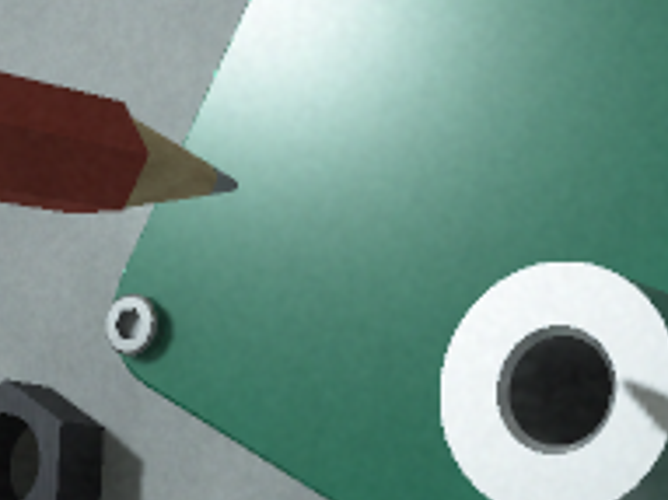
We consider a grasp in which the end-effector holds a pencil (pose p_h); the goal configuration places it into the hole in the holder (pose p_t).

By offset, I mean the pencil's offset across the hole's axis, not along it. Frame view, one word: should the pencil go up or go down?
down
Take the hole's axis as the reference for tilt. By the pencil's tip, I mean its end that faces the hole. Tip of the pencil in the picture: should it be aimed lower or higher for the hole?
lower
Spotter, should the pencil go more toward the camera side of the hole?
Yes
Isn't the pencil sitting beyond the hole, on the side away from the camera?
Yes
